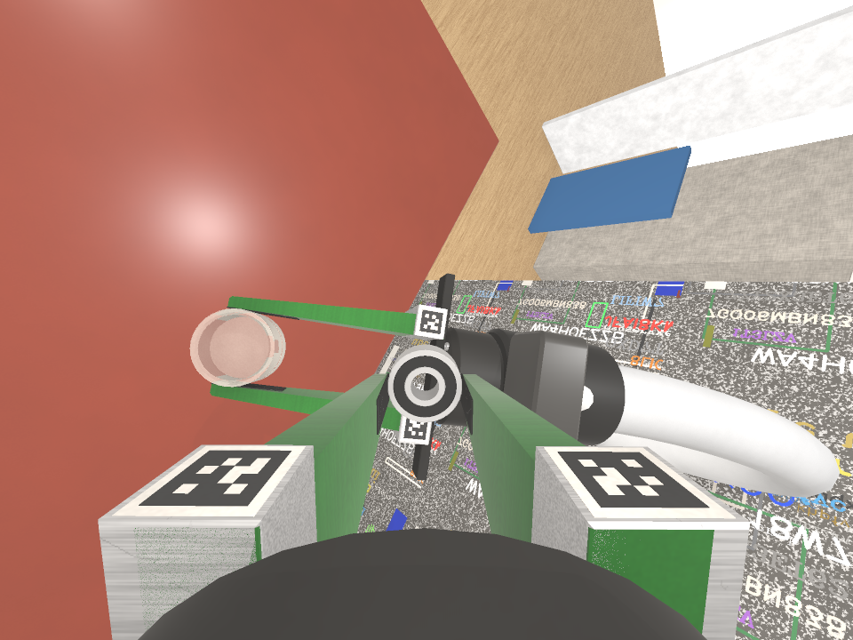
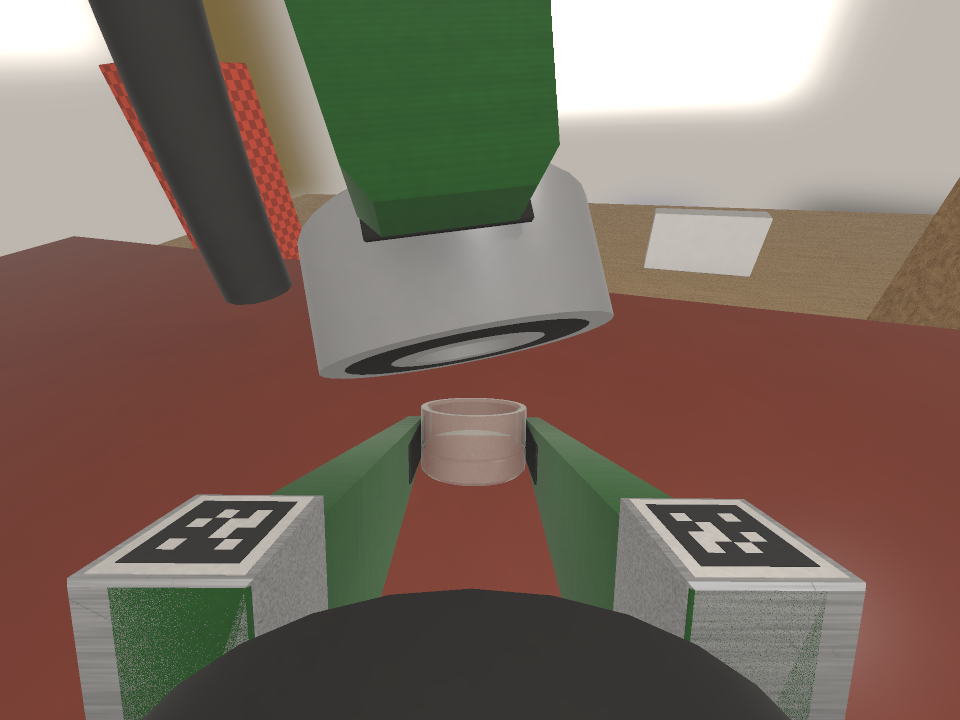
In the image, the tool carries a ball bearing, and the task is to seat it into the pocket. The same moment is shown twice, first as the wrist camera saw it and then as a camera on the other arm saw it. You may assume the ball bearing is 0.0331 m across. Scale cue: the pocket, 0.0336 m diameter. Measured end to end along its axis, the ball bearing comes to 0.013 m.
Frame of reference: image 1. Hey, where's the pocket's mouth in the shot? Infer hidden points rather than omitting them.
[233, 347]
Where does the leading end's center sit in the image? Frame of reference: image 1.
[424, 378]
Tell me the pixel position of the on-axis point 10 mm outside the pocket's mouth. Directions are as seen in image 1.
[224, 347]
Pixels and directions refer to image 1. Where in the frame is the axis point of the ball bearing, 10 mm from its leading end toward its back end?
[424, 384]
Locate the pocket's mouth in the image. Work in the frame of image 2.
[473, 405]
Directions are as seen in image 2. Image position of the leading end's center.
[468, 351]
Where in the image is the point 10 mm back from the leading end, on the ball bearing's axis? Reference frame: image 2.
[452, 270]
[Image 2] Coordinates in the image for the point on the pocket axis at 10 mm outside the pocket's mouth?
[474, 379]
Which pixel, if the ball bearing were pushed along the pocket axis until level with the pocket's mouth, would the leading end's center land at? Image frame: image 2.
[466, 543]
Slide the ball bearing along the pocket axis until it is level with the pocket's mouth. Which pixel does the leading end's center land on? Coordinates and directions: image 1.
[418, 374]
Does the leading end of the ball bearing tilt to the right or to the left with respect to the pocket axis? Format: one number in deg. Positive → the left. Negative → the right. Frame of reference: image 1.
-9
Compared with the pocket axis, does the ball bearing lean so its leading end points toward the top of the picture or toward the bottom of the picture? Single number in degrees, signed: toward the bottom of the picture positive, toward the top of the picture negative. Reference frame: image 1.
-11
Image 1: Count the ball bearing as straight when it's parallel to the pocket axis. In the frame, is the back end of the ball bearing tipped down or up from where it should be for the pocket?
down
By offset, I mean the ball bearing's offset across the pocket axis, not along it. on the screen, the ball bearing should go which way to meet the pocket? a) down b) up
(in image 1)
b
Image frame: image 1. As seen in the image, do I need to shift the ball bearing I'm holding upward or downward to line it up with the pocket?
upward
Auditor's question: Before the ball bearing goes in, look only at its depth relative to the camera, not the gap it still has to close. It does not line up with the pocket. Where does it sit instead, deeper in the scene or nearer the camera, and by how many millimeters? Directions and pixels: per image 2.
Nearer the camera, 96.0 mm
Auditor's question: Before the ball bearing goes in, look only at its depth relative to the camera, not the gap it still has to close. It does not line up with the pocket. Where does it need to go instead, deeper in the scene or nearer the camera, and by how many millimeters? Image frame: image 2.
Deeper in the scene, 96.0 mm
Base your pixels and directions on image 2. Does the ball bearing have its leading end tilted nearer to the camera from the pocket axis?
yes
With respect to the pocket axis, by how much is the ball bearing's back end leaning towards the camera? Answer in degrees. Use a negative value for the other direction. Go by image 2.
-8
